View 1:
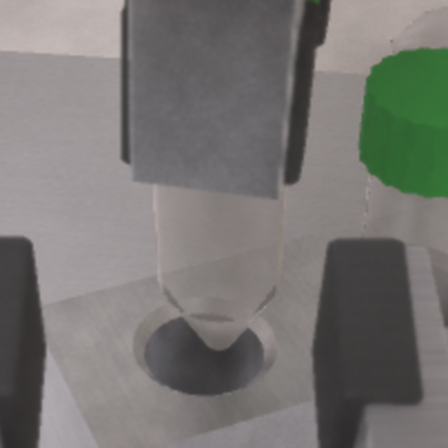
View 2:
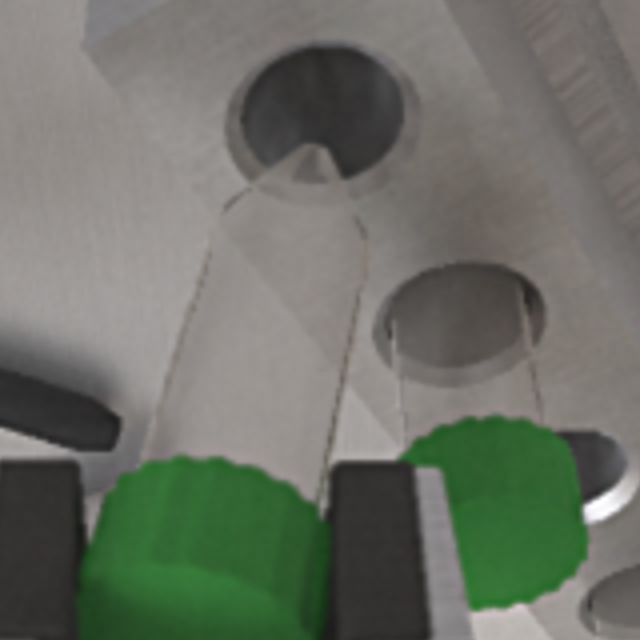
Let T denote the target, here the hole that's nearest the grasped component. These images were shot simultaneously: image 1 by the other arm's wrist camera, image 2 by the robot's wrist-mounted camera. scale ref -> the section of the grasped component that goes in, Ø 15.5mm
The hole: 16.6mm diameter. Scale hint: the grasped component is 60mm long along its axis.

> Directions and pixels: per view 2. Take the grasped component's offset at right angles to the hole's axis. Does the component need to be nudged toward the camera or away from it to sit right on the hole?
Toward it
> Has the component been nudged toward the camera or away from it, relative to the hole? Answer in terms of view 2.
Away from it
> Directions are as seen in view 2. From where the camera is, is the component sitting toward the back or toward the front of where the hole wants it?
back
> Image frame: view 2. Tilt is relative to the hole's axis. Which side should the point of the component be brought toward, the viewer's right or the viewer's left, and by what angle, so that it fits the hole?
The viewer's left, 11°
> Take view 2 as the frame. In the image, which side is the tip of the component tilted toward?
Right
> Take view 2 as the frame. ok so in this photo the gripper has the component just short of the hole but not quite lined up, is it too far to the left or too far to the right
too far to the left
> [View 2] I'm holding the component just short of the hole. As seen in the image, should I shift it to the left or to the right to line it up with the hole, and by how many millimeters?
To the right, 1.3 mm
